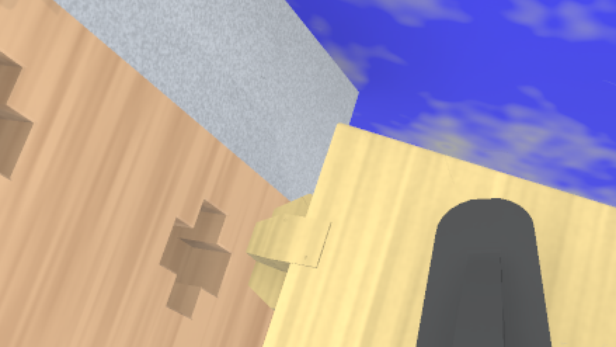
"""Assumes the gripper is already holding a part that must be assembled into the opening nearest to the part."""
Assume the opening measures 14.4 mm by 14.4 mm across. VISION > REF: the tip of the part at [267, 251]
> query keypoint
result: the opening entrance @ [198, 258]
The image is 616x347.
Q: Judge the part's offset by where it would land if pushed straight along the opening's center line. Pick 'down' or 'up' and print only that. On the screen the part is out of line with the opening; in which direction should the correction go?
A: down
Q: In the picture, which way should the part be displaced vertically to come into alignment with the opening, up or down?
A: Down
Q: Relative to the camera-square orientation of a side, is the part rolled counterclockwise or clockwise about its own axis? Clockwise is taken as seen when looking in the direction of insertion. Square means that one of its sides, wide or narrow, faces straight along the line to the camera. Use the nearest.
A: clockwise
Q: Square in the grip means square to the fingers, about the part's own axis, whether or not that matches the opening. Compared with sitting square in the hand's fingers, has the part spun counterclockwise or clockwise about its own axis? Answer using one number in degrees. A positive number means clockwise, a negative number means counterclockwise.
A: -24
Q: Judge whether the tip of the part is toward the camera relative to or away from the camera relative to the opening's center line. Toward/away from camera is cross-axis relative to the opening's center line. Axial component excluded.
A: toward
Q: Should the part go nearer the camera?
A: No
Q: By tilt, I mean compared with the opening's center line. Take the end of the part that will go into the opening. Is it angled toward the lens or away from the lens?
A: Toward the lens
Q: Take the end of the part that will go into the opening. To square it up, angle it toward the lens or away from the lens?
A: Away from the lens
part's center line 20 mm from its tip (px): [432, 281]
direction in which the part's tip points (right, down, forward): [-0.95, -0.13, 0.30]
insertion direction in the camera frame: [-0.93, -0.10, 0.35]
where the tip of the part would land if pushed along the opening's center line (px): [144, 232]
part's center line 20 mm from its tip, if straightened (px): [429, 278]
